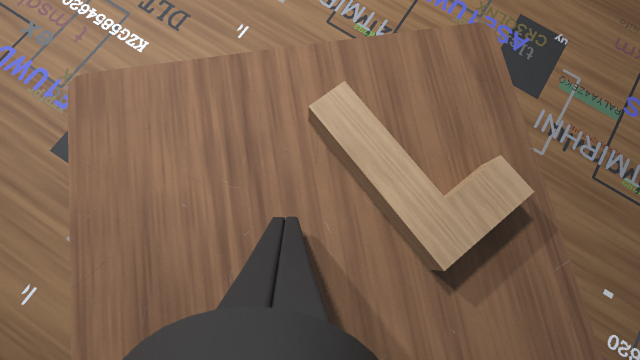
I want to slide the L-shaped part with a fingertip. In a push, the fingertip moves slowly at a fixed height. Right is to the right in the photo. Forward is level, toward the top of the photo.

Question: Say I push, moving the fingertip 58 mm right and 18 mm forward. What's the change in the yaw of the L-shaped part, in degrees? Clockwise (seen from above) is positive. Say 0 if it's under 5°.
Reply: 0

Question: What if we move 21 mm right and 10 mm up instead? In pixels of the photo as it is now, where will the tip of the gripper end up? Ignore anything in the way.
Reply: [329, 221]

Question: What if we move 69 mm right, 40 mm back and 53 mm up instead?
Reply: [492, 336]
